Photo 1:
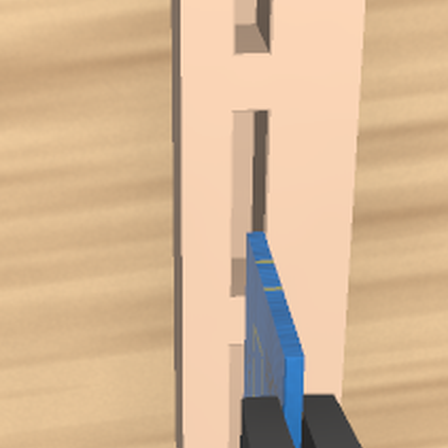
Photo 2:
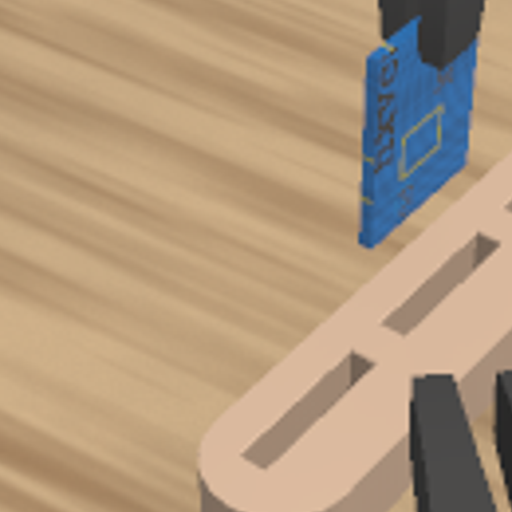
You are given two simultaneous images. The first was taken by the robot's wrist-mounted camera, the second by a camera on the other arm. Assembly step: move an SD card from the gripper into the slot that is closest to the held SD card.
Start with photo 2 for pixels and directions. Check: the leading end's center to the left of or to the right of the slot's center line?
Left
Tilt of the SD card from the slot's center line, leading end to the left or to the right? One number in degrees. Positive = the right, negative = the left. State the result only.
0
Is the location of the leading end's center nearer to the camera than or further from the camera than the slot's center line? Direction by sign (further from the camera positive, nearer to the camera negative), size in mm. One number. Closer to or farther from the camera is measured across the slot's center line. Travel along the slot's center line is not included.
-4.9
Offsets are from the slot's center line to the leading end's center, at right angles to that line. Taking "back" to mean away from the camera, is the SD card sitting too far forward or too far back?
too far forward
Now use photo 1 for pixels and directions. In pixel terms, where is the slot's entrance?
[248, 207]
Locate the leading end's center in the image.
[253, 320]
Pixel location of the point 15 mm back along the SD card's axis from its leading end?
[269, 378]
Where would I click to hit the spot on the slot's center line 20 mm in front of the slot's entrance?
[269, 272]
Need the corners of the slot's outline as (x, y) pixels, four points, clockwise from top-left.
[233, 112], [267, 111], [263, 296], [231, 297]
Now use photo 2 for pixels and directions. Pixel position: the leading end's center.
[413, 204]
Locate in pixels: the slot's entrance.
[442, 281]
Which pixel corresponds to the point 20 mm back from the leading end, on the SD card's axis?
[421, 91]
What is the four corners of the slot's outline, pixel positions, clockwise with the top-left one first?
[380, 322], [477, 231], [500, 242], [404, 334]
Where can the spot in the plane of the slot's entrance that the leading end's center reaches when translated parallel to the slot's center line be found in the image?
[406, 300]
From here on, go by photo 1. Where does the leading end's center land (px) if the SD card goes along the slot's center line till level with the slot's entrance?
[234, 256]
